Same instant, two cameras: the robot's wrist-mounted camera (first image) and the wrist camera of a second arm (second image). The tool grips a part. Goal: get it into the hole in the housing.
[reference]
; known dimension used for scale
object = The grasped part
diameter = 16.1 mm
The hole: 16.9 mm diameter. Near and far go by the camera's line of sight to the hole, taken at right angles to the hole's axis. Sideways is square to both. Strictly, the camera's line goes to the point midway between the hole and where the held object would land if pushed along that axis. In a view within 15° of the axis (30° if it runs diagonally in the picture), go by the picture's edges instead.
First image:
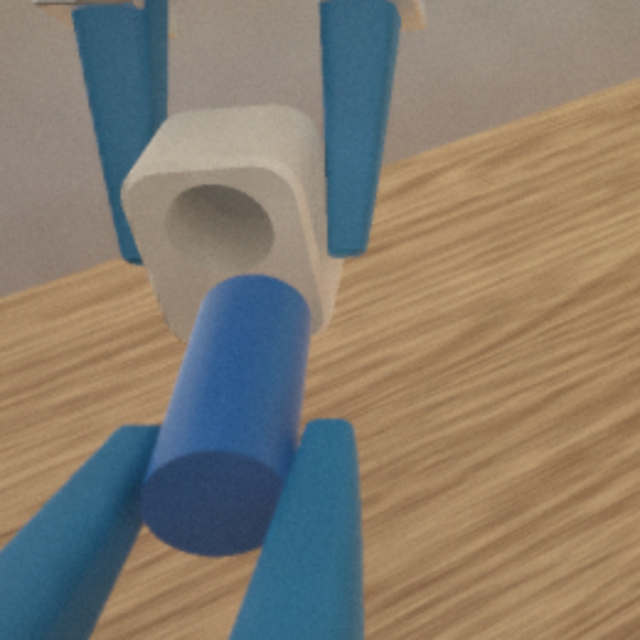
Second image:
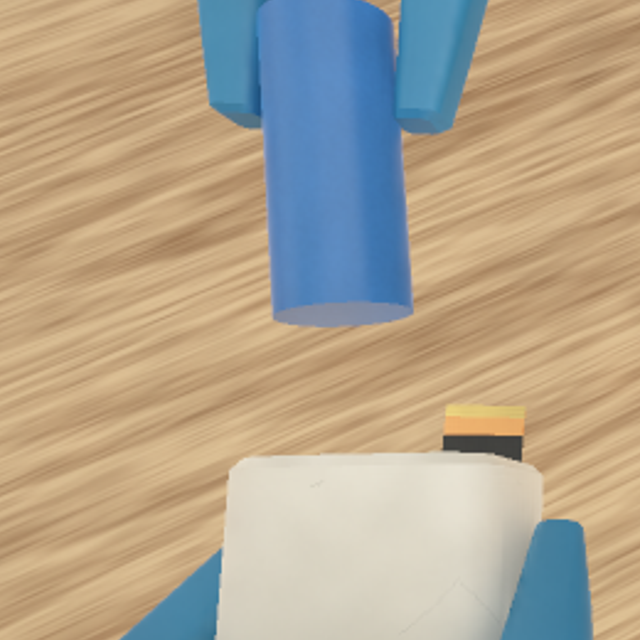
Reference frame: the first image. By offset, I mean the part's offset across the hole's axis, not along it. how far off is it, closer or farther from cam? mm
farther, 1 mm
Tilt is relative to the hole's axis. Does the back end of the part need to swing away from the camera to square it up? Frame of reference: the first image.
Yes
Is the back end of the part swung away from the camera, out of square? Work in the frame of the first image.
No
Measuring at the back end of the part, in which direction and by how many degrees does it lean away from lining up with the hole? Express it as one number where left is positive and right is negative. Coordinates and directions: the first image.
-3°
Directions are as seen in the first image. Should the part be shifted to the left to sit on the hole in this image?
Yes
